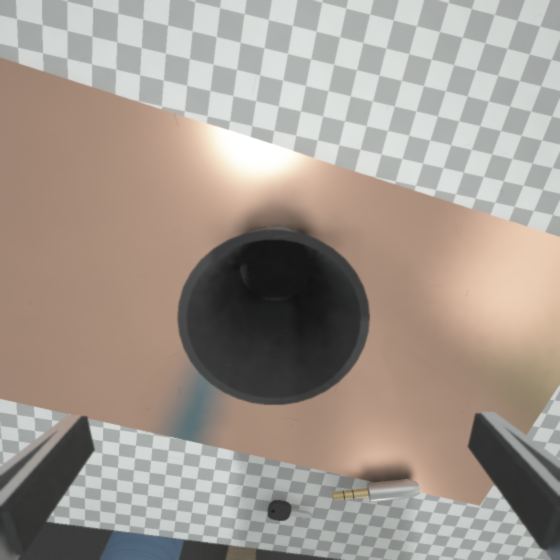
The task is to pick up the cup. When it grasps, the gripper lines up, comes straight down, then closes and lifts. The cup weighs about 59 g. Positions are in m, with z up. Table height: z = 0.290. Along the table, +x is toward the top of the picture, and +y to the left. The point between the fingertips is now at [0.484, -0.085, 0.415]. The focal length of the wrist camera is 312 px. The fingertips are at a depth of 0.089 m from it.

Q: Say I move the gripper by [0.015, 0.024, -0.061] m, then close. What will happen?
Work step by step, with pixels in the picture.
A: Open fingertips: [107, 304] and [344, 303]
Their height above the table: 0.064 m
Way in: a finger hits the cup at [360, 317].
Answer: A finger hits the cup on the way in.

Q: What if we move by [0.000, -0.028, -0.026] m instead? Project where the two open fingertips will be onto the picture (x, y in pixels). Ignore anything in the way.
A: [210, 377] and [506, 375]

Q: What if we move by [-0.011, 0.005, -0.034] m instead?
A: [133, 389] and [404, 388]
